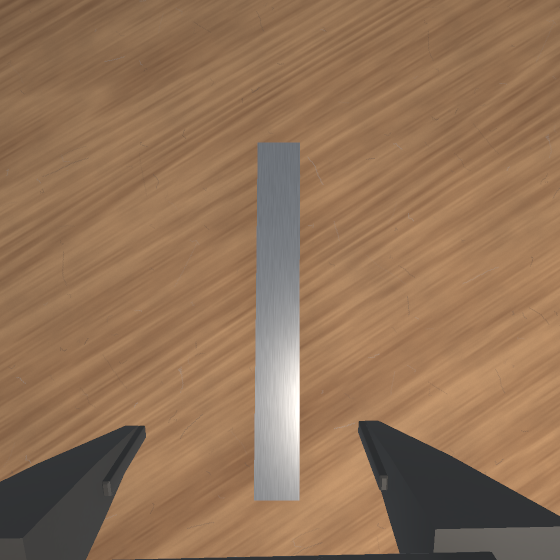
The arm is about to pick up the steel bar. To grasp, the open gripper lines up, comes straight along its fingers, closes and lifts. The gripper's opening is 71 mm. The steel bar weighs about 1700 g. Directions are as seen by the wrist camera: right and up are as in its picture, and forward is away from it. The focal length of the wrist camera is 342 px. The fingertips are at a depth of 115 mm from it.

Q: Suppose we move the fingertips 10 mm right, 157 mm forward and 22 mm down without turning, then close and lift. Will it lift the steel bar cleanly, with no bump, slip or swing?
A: No

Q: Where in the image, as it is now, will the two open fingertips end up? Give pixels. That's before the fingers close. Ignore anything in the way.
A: [235, 371] and [325, 369]
